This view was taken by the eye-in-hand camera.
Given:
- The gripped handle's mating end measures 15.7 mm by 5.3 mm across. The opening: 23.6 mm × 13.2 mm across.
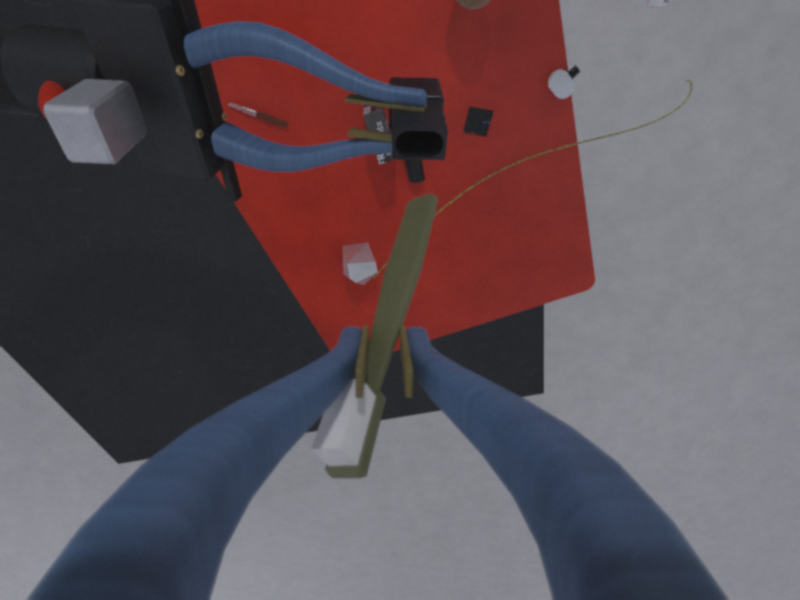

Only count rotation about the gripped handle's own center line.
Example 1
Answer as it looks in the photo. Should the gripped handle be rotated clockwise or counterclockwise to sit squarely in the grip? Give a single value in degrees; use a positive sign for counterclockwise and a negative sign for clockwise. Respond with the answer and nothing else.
-26
